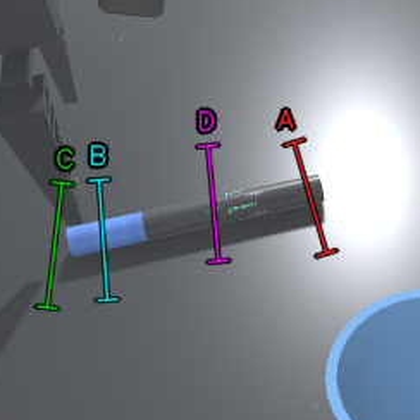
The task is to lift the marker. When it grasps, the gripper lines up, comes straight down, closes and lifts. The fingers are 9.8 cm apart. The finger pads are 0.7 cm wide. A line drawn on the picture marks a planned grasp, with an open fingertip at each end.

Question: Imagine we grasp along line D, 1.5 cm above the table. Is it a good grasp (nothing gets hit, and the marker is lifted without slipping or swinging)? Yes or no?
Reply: No
